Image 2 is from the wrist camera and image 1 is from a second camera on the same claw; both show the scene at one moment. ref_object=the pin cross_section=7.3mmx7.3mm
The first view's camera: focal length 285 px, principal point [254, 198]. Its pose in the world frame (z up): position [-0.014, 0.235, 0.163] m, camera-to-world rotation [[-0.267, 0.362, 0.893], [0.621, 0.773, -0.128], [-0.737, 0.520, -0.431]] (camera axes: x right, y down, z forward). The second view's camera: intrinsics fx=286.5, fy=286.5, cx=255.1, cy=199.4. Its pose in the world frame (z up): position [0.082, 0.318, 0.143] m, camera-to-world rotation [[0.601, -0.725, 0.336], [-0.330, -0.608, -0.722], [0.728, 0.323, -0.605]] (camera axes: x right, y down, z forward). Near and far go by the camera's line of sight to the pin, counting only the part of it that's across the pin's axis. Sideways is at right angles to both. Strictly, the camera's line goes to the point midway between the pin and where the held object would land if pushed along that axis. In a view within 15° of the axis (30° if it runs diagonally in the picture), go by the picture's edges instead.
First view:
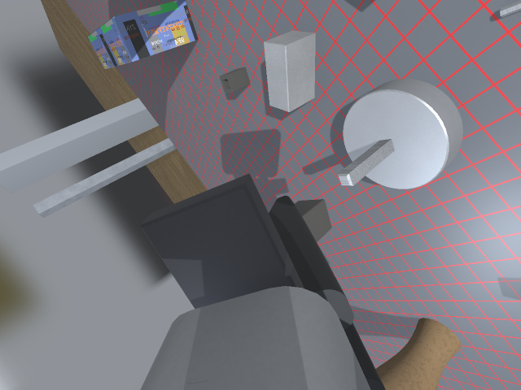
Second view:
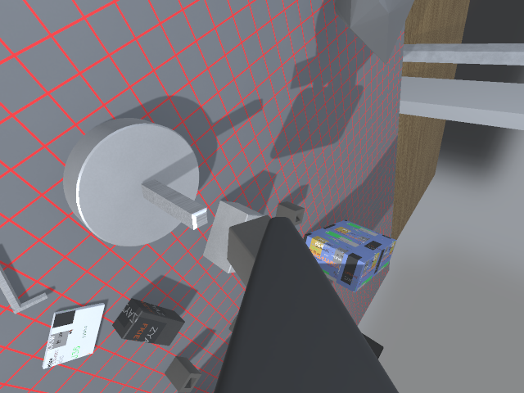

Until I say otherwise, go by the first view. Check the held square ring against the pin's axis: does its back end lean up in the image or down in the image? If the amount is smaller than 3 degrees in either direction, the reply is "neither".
neither
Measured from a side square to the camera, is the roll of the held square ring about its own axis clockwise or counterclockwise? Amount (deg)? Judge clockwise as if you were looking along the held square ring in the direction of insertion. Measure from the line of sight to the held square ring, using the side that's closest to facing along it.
32 degrees clockwise
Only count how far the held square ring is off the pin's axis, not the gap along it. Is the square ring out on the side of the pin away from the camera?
Yes
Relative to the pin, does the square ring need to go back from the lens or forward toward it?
Forward toward the lens, 2.1 mm.
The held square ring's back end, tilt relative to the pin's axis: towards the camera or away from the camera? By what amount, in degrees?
17 degrees towards
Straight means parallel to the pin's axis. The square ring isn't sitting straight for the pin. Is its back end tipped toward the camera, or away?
Toward
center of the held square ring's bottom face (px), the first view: [314, 214]
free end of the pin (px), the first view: [344, 180]
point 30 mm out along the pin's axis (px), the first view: [305, 212]
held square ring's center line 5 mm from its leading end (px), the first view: [309, 218]
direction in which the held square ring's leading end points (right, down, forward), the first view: [0.64, -0.37, 0.67]
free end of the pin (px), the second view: [201, 219]
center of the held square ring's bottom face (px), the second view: [247, 237]
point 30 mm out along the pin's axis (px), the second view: [256, 252]
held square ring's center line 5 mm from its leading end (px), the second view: [255, 246]
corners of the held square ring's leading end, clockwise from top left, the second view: [228, 226], [268, 213], [263, 246], [226, 259]
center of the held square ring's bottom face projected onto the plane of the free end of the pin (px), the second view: [201, 210]
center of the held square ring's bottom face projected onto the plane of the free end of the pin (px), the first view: [346, 187]
